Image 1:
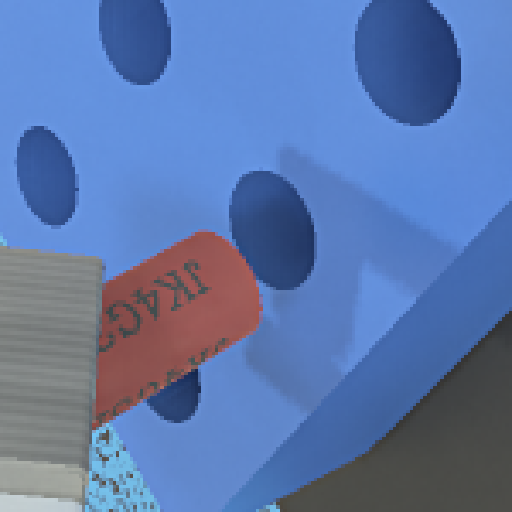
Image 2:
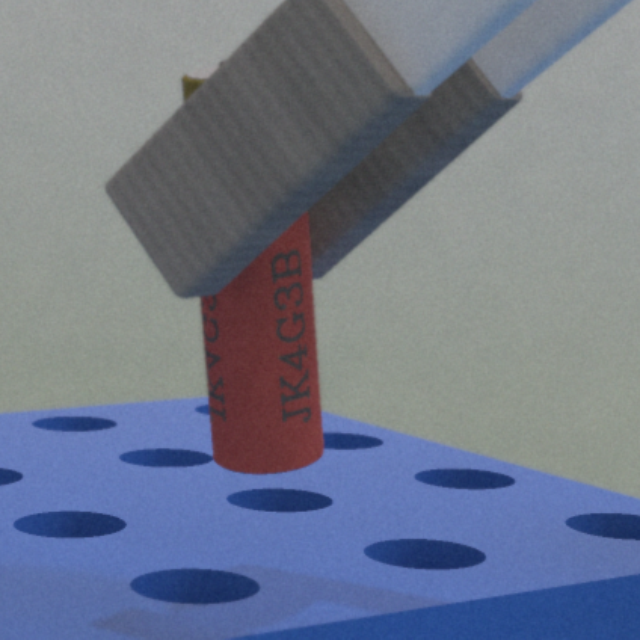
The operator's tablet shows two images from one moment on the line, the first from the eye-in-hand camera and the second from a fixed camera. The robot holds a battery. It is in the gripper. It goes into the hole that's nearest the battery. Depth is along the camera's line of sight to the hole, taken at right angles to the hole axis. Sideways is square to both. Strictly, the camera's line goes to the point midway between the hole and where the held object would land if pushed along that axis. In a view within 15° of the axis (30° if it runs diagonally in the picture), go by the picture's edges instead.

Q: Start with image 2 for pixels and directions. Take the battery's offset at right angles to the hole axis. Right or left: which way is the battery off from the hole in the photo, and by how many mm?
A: Right, 9 mm
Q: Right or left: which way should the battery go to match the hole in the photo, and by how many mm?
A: Left, 9 mm
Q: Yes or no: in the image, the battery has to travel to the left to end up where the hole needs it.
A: Yes
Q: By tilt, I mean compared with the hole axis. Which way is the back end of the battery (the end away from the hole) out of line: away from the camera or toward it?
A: Toward it
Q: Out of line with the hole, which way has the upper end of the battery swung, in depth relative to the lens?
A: Toward the lens
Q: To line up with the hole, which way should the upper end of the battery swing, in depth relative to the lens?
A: Away from the lens
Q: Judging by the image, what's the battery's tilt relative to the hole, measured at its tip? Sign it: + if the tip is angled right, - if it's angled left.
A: 5.2°
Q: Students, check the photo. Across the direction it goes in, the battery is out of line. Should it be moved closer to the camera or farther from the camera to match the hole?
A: Farther
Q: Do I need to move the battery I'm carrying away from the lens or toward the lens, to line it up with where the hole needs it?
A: I need to move it away from the lens.
